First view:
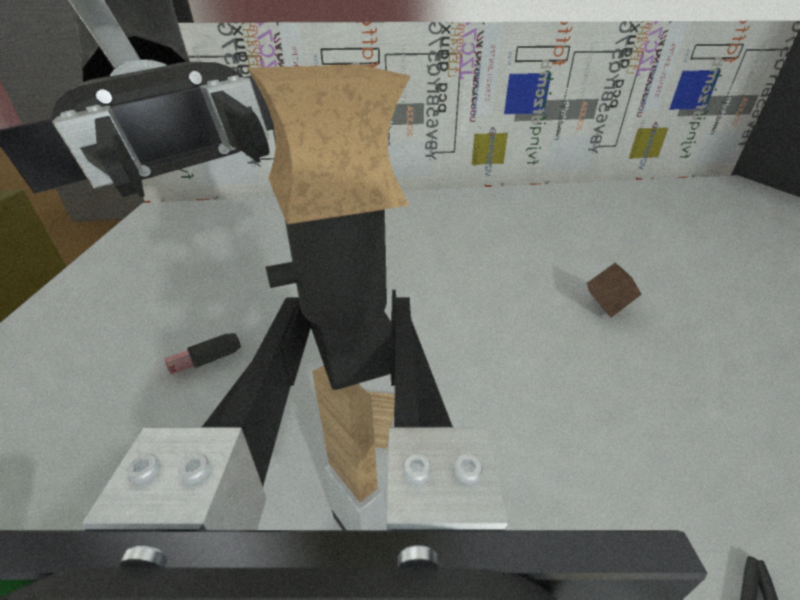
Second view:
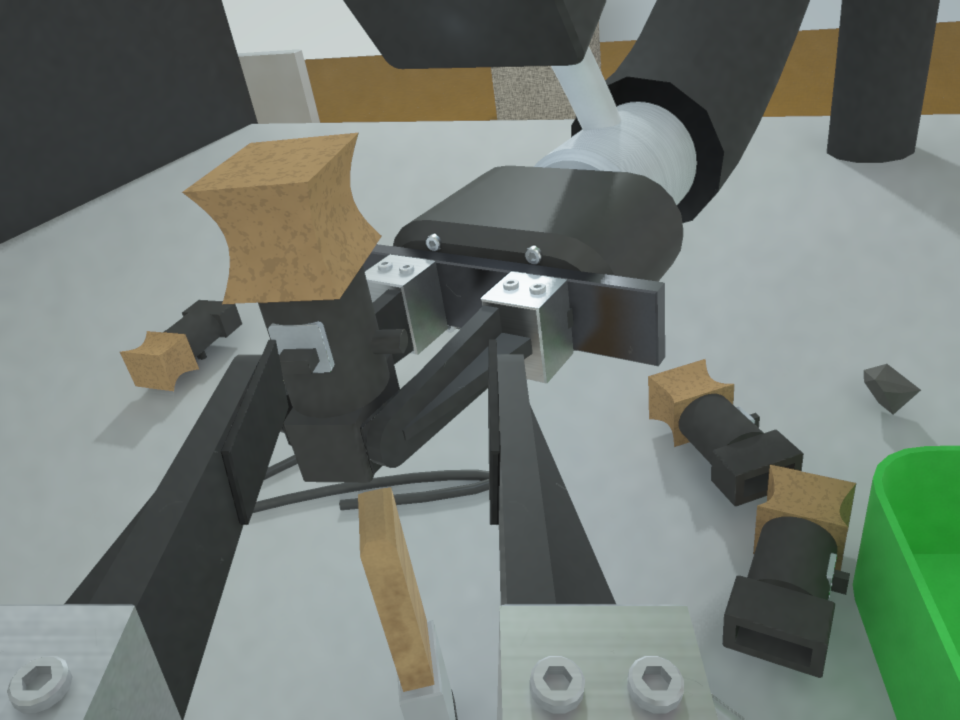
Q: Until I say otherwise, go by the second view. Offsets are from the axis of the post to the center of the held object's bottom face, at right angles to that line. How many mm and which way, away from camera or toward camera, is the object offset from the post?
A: 6.9 mm away from the camera.
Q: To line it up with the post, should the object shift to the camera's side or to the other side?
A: the camera's side
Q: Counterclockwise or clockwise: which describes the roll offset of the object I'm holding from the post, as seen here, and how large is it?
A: Clockwise, 19°.
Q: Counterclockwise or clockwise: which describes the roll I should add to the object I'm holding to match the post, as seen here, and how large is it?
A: Counterclockwise, 19°.
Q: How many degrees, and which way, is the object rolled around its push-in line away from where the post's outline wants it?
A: 19° clockwise.
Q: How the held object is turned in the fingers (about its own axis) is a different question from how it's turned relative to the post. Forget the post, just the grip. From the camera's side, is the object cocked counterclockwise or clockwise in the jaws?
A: counterclockwise
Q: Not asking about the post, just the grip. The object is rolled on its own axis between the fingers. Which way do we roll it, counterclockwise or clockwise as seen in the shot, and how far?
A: Clockwise, 22°
